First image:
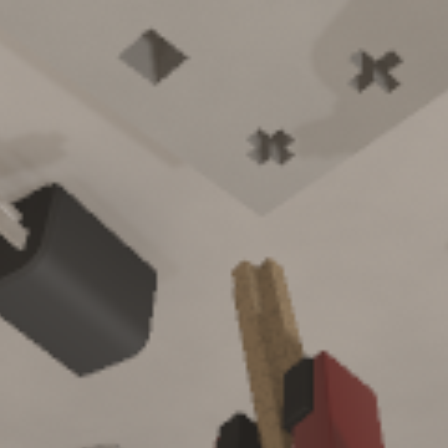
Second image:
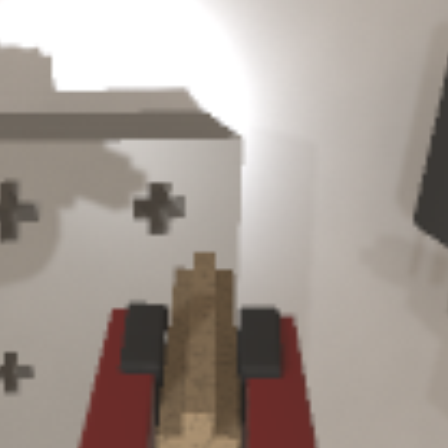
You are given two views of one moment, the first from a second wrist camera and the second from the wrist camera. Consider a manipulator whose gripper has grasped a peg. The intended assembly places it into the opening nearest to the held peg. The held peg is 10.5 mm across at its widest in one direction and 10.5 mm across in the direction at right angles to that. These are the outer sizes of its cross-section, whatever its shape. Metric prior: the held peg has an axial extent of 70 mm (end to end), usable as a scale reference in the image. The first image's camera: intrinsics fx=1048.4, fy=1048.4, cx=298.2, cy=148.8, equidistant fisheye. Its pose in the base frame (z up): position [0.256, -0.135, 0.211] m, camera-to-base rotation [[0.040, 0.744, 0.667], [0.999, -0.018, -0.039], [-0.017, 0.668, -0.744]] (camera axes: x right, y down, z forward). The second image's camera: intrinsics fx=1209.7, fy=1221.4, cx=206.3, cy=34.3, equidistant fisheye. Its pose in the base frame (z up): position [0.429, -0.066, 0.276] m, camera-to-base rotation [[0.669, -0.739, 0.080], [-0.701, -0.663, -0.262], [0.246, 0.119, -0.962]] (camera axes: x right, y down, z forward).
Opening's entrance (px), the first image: (270, 147)
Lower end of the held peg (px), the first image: (257, 277)
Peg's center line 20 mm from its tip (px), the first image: (271, 342)
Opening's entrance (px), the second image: (159, 208)
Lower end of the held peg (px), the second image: (204, 278)
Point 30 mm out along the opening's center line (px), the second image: (193, 248)
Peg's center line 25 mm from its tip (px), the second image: (202, 328)
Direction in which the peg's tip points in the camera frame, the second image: [0.01, -0.12, 0.99]
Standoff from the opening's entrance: 41.3 mm
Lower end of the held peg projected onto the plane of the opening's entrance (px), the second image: (156, 218)
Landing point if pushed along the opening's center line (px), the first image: (265, 140)

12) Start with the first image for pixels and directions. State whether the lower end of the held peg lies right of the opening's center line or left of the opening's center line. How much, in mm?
1.3 mm left

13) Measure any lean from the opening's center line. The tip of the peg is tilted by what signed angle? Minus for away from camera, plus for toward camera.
-11°

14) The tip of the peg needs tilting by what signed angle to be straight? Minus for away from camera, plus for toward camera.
+11°

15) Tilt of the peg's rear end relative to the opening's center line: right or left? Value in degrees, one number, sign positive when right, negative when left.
9

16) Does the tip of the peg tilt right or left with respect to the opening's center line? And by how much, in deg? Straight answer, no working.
9° left

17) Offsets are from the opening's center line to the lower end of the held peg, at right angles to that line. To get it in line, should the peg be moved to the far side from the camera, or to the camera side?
To the far side from the camera, 2.0 mm.
